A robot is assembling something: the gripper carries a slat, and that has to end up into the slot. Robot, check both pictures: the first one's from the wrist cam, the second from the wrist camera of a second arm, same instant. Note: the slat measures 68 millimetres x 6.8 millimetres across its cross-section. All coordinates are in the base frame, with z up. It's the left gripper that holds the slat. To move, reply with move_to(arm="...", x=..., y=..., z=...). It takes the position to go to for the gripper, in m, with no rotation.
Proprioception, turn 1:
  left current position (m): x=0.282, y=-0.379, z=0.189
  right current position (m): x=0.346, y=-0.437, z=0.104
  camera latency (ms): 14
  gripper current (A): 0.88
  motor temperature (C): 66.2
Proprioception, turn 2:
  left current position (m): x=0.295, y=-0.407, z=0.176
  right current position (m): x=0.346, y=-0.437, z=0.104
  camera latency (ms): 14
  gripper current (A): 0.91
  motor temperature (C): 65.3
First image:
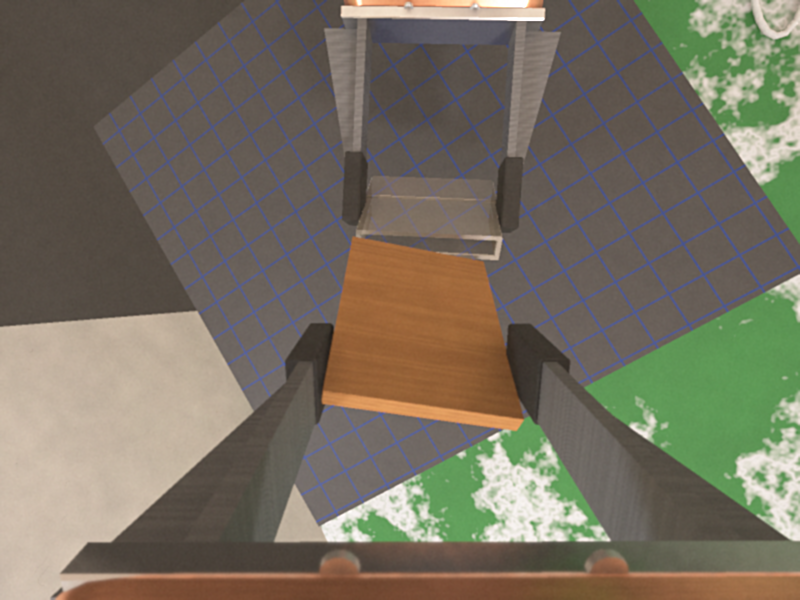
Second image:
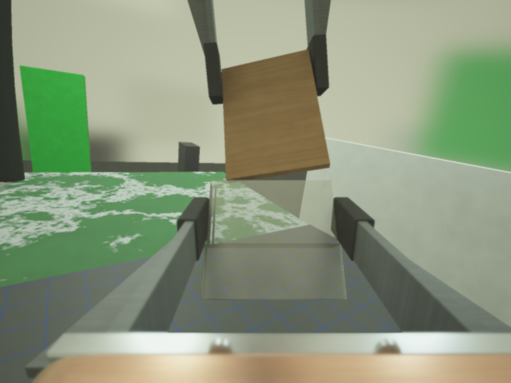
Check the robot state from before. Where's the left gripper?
x=0.295, y=-0.407, z=0.176
